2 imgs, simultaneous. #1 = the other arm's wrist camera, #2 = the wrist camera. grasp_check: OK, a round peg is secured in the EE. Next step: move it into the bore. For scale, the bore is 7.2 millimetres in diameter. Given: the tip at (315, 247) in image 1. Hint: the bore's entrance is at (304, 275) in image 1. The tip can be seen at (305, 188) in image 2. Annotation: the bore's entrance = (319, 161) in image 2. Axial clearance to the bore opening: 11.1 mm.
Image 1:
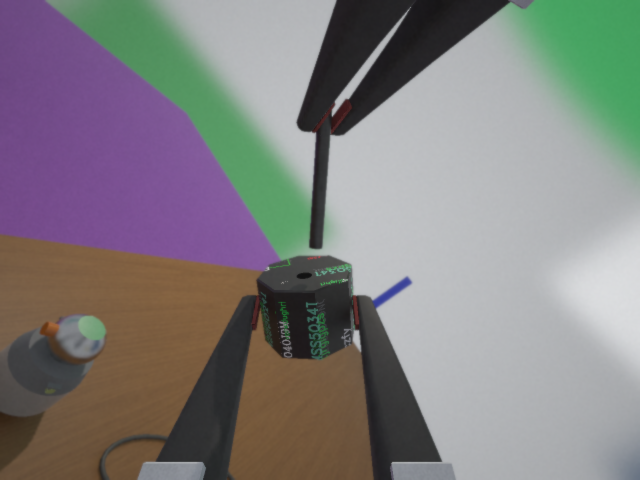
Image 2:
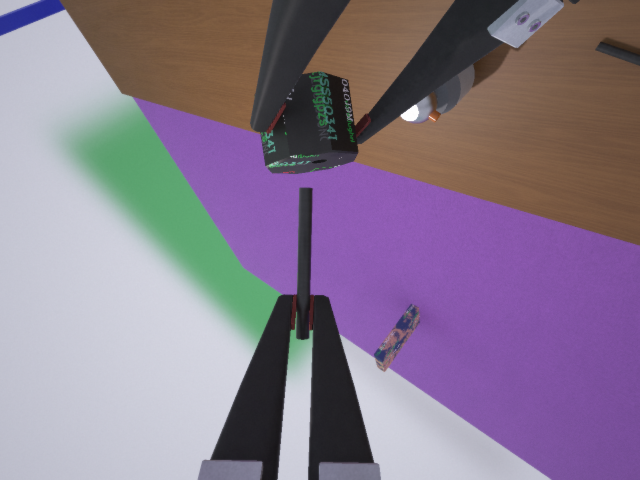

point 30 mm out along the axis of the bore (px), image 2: (329, 225)
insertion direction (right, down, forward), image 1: [0.08, 0.95, 0.30]
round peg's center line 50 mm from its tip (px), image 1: (323, 134)
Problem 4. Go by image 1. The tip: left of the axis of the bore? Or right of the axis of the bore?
right
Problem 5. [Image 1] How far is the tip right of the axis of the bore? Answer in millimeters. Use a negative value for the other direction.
6
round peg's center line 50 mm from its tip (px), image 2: (303, 295)
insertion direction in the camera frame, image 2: [-0.15, -0.99, -0.04]
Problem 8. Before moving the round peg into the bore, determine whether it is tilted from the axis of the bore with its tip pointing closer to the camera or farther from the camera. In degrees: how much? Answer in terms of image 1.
closer, 4°
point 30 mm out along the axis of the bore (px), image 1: (297, 211)
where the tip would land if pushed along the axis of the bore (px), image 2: (302, 164)
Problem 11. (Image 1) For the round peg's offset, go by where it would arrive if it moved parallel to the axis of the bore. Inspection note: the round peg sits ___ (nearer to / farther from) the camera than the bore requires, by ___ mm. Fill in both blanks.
Farther from, 5 mm
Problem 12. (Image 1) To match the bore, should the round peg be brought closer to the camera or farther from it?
Closer
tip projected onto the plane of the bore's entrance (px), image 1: (317, 270)
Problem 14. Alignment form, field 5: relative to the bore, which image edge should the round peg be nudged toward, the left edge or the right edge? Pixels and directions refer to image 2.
Right edge
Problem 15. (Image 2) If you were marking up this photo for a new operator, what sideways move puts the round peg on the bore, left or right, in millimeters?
Right, 8 mm
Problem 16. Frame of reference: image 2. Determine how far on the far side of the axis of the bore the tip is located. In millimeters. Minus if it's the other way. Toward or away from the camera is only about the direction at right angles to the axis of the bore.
1
